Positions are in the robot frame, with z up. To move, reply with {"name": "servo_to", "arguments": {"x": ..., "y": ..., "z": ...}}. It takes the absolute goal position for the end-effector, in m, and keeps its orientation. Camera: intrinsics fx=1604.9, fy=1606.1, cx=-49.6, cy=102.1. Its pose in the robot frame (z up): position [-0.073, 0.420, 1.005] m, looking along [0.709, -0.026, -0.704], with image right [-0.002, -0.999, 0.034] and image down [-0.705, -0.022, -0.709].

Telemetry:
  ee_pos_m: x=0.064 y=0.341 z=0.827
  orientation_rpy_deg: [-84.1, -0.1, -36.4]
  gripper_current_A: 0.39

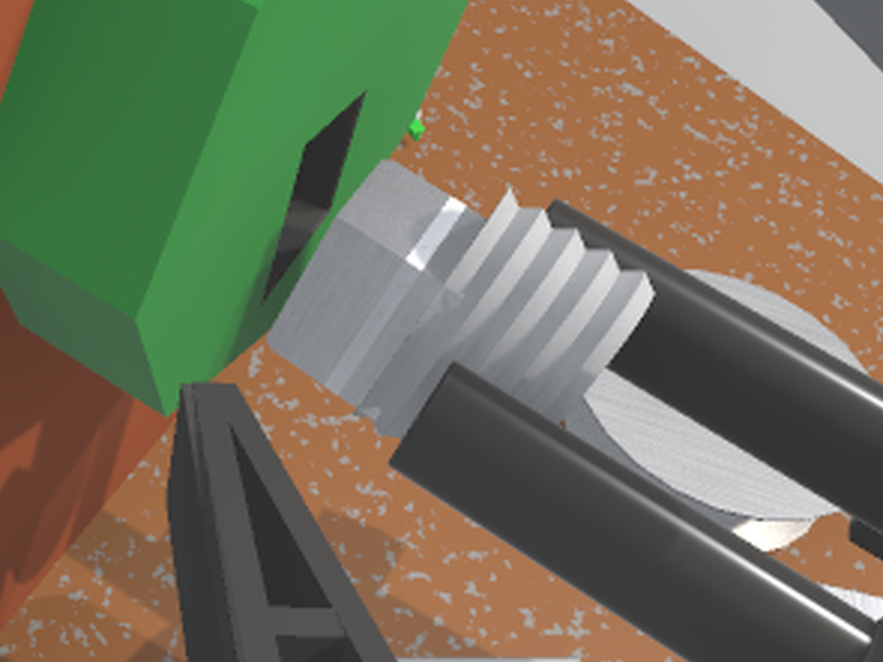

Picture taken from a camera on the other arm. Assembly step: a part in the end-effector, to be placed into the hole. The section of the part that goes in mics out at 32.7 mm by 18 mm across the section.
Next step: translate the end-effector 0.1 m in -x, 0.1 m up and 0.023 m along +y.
{"name": "servo_to", "arguments": {"x": -0.036, "y": 0.364, "z": 0.927}}
